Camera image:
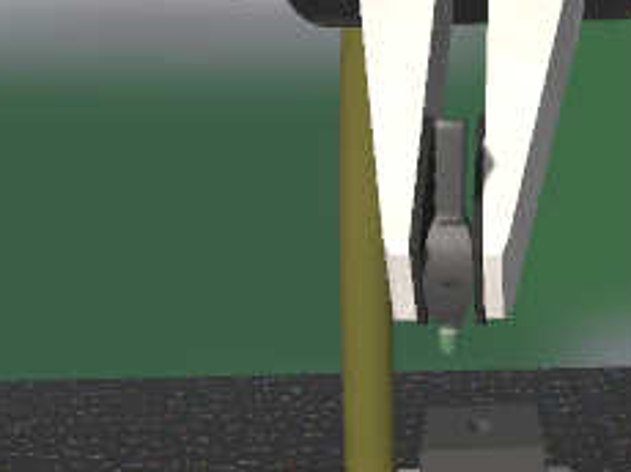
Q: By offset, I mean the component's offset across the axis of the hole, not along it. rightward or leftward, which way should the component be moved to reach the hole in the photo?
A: rightward
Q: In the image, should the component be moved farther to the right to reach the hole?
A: Yes
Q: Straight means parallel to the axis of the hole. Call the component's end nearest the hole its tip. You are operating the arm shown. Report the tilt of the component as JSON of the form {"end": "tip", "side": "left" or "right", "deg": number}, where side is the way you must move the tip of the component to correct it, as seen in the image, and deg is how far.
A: {"end": "tip", "side": "right", "deg": 2.8}
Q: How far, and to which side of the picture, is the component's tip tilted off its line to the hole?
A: 2.8° to the left
